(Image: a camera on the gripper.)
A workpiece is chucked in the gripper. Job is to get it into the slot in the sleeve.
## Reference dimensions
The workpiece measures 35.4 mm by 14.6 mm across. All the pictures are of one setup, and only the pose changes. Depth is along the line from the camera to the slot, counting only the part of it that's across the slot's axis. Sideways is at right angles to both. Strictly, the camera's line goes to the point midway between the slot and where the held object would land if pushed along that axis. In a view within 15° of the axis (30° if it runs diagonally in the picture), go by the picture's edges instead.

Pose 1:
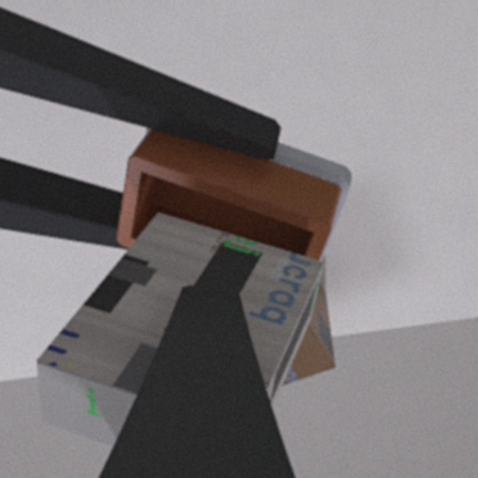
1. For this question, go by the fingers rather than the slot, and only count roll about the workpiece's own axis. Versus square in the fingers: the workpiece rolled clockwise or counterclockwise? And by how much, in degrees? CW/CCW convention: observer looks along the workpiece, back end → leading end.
0°

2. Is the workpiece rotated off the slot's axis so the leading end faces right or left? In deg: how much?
5° right
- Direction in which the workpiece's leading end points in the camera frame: [0.28, -0.63, 0.72]

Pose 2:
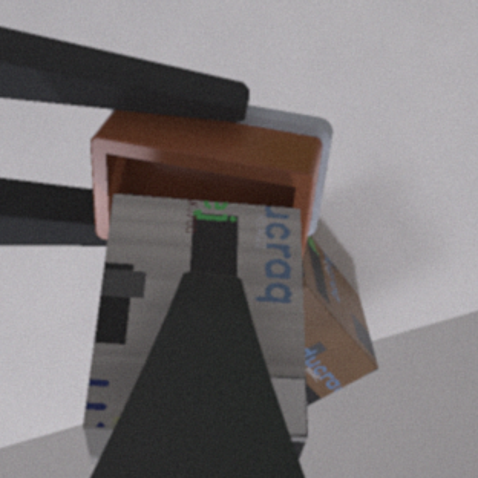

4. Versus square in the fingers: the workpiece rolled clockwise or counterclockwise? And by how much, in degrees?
2° counterclockwise

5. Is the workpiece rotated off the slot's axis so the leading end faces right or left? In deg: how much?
16° left
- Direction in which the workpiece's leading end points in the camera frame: [-0.01, -0.86, 0.51]

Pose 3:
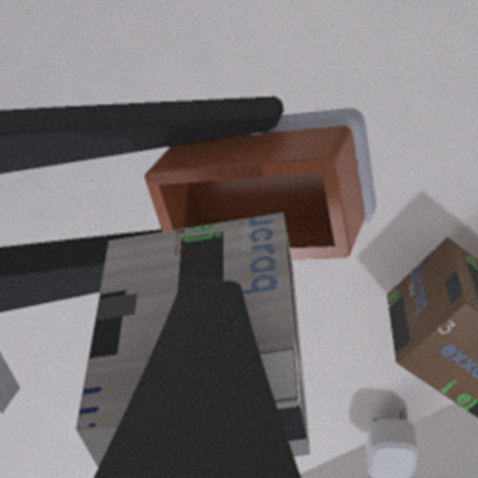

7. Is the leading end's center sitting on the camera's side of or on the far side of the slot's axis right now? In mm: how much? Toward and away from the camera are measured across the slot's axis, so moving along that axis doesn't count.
2 mm to the far side

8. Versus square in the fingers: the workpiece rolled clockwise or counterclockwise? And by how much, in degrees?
18° counterclockwise

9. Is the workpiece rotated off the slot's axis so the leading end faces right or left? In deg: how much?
19° left
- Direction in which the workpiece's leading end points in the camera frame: [-0.04, -0.73, 0.68]

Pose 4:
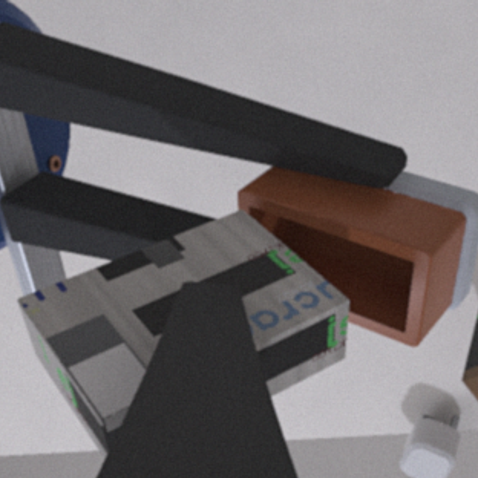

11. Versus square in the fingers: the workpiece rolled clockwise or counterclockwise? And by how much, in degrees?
4° counterclockwise

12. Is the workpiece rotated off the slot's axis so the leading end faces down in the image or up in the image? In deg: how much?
16° down
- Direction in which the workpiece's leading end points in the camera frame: [0.82, -0.42, 0.39]

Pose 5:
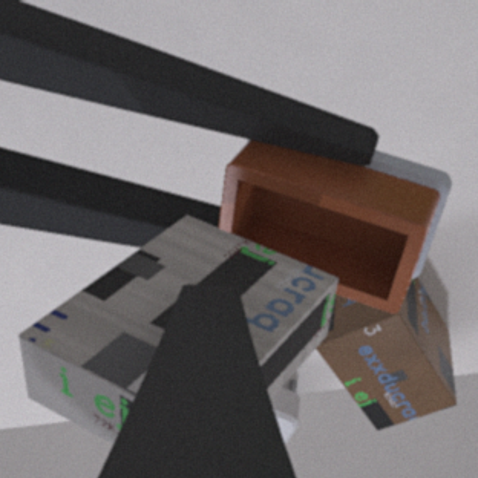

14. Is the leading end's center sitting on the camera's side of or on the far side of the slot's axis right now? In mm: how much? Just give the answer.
4 mm to the far side

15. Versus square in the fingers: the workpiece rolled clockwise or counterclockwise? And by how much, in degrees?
2° counterclockwise

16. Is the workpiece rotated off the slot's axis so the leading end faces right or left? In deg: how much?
10° right
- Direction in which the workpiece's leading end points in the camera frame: [0.49, -0.54, 0.68]

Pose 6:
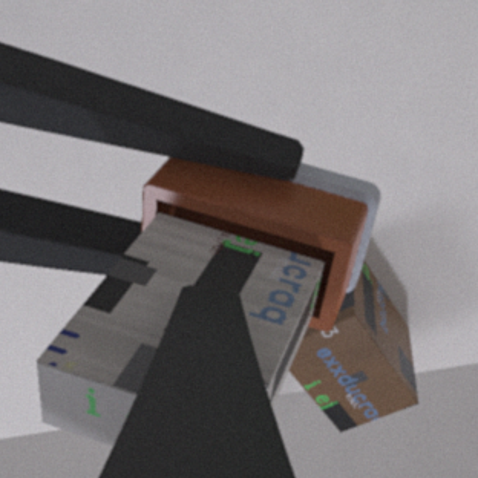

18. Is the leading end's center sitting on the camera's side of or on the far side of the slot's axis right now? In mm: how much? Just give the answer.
0 mm

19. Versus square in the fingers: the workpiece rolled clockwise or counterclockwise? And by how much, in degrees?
0°

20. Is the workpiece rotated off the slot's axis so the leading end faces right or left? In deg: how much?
0°
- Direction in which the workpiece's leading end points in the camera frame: [0.28, -0.63, 0.72]

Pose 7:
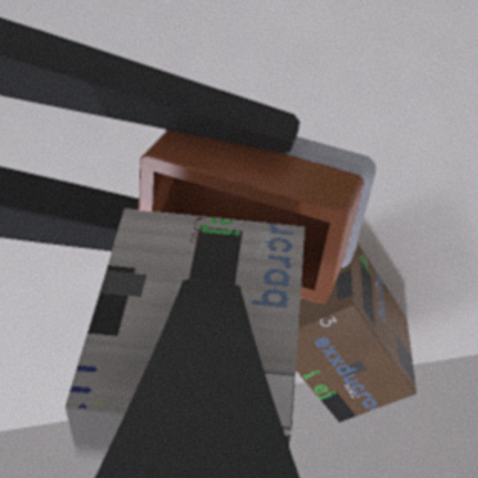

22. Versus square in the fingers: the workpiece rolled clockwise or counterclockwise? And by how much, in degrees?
4° counterclockwise

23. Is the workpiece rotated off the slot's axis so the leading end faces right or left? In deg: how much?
16° left
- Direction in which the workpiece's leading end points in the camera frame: [0.06, -0.77, 0.63]

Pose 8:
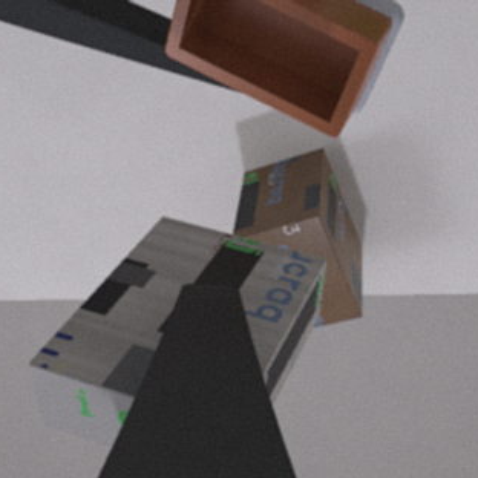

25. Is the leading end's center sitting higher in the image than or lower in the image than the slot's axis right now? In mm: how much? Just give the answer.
31 mm lower

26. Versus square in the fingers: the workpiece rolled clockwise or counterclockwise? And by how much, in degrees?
5° counterclockwise

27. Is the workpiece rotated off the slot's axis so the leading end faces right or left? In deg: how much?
2° right
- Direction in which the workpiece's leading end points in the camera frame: [0.34, -0.63, 0.70]
